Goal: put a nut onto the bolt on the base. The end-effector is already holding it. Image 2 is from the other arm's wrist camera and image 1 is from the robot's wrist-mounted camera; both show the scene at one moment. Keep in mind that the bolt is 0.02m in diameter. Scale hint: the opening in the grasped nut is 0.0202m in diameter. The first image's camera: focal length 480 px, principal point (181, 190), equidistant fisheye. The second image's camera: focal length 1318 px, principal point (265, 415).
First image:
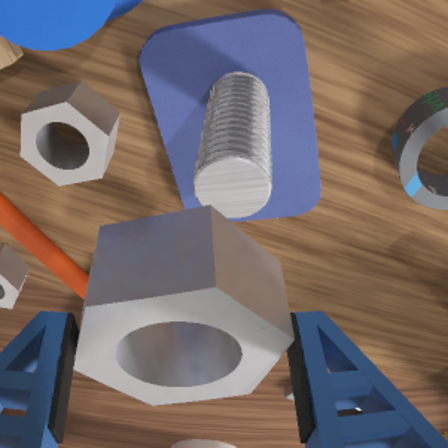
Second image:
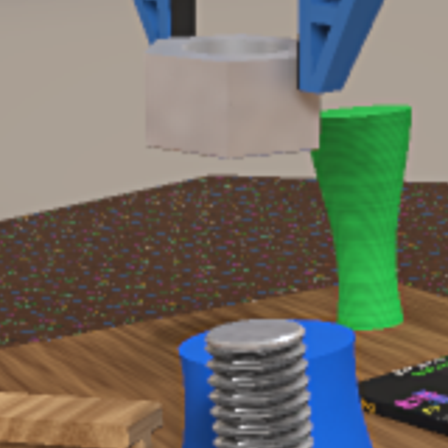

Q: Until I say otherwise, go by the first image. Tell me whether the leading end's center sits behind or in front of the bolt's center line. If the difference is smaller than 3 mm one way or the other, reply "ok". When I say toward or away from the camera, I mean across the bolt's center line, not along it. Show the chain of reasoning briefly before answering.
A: The first image: leading end at (179, 278), bolt at (231, 190)
The second image: leading end at (236, 138), bolt at (254, 330)
Let g be the gap along the axis, d the offset away from the first image's camera, and s the offset to the right in the first image
s ≈ -8.4 mm
In the first image it looks 16.8 mm out along the axis: 0.62 g + 0.79 d + 0.05 s = 16.8
In the second image it looks 36.9 mm out along the axis: 0.97 g - 0.14 d - 0.19 s = 36.9
Solving: g = 35.5 mm, d = -6.1 mm
Answer: In front
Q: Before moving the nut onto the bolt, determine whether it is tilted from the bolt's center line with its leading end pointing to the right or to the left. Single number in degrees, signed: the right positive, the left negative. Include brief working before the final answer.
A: Leading end at (179, 278)
10 mm back along its center line: (178, 322)
If it were straight, that would be at (170, 322)
The difference has a component of 8.1 px to the right
At about 5.95 px/mm, that's 8.1 / 5.95 = 1.4 mm
Its back end leans asin(1.4 / 10) = 8° that way, so its leading end points to the left
Answer: -8
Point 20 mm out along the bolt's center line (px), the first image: (226, 247)
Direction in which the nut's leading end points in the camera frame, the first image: [0.00, -0.62, 0.78]
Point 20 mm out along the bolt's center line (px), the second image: (245, 227)
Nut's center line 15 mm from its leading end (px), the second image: (235, 58)
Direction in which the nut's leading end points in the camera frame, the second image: [-0.01, 0.92, 0.40]
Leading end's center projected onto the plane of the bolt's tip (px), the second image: (251, 318)
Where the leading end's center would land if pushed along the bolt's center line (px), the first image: (200, 165)
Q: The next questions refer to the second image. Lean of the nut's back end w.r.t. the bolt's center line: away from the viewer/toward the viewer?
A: Toward
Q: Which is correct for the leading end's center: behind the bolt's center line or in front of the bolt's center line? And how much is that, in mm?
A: Behind, 10.3 mm
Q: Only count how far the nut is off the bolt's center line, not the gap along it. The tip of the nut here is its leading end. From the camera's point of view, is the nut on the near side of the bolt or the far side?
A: The far side.
